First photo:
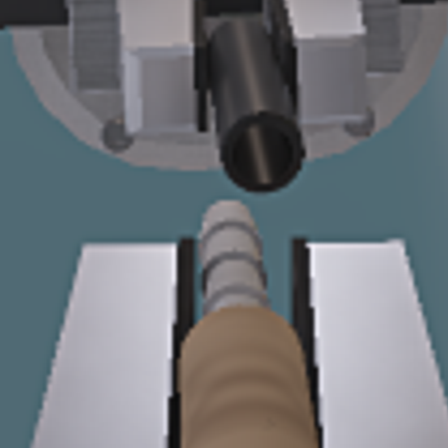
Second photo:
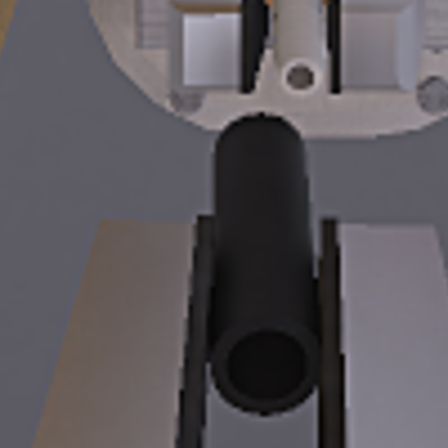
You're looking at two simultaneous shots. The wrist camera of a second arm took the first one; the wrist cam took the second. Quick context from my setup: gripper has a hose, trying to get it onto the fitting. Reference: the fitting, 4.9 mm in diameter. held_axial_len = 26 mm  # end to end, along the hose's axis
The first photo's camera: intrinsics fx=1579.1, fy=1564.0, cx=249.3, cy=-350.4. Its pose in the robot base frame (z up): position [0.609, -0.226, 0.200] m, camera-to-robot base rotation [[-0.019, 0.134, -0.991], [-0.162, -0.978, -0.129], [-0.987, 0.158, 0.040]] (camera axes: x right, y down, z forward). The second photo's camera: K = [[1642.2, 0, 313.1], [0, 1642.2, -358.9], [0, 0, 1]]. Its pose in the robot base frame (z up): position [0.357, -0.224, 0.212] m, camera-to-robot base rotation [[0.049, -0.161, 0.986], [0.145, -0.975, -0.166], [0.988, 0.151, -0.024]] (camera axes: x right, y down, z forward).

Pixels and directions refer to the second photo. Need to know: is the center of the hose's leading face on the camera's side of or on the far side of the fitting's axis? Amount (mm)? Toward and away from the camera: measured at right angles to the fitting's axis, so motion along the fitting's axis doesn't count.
0 mm
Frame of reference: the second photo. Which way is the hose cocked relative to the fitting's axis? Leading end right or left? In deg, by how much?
1 degree left
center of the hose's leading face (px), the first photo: [262, 154]
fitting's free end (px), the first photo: [228, 223]
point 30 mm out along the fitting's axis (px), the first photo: [215, 87]
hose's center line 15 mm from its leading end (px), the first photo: [249, 92]
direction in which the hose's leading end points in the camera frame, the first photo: [0.08, 0.08, -0.99]
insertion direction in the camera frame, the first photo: [0.06, 0.08, -1.00]
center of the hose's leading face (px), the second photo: [259, 153]
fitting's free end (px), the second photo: [300, 77]
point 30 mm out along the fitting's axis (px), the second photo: [308, 281]
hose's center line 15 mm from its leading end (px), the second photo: [263, 262]
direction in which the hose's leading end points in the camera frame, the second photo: [-0.05, -0.22, 0.98]
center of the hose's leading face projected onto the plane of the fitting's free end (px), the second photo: [260, 76]
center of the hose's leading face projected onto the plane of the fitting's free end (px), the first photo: [273, 219]
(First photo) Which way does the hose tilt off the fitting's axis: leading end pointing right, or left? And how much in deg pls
1 degree right
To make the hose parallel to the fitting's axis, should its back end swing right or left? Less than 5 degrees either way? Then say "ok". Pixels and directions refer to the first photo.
ok
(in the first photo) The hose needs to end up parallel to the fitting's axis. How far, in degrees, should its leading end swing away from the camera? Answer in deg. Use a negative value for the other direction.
0
